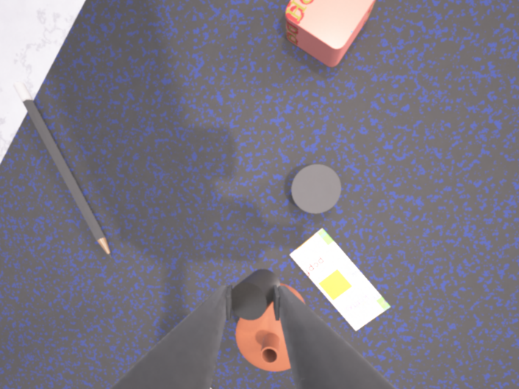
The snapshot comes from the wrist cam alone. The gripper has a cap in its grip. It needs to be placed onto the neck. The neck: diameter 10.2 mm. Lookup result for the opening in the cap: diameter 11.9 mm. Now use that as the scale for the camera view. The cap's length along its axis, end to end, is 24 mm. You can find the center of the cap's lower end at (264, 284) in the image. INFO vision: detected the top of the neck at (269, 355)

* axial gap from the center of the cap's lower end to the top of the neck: 0.59 cm

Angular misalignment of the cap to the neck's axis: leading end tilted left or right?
right
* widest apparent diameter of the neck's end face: 19 px
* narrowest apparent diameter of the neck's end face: 17 px
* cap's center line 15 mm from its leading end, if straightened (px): (260, 295)
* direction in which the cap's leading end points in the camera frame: [0.33, -0.13, 0.93]

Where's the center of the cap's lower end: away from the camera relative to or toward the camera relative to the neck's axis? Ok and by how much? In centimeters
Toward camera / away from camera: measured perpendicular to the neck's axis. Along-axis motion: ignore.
4.06 cm toward
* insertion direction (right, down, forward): [0.14, -0.15, 0.98]
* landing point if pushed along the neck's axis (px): (265, 281)
